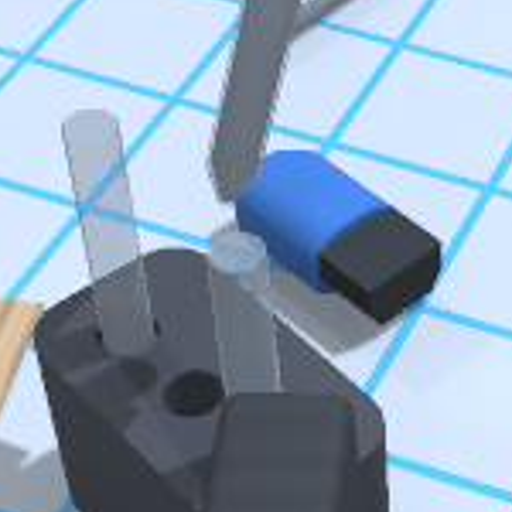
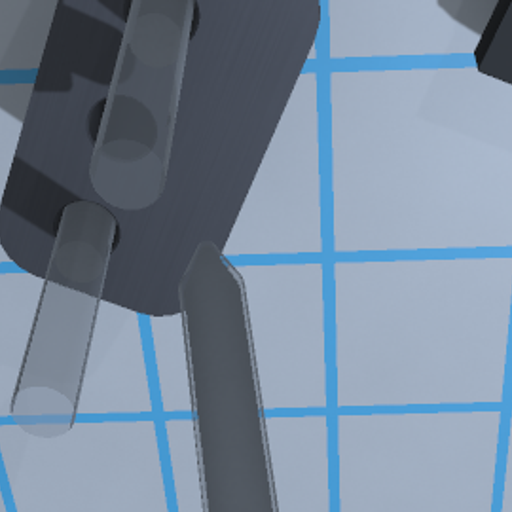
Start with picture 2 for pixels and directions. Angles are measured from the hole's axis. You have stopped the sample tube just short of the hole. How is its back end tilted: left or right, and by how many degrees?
Right, 10°
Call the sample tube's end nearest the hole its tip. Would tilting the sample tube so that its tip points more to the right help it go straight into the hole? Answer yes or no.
yes
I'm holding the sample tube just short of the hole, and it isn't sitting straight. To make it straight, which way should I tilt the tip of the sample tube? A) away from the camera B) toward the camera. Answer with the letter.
A
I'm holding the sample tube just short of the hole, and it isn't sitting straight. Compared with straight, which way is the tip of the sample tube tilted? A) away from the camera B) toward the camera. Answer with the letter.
B
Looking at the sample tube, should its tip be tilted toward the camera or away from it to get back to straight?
away
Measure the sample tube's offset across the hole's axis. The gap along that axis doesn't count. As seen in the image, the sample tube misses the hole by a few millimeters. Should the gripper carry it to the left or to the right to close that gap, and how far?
To the left, 14 mm
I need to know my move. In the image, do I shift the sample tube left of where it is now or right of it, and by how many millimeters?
Left of it, 14 mm
